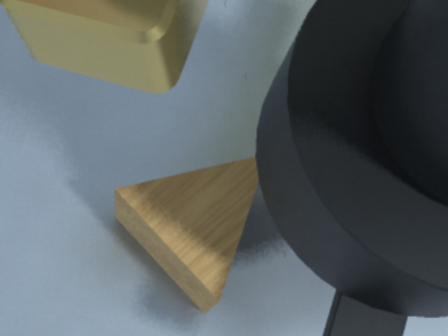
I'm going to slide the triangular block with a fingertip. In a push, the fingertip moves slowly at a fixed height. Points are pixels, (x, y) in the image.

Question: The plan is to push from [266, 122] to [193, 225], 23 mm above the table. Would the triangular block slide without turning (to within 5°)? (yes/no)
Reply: no
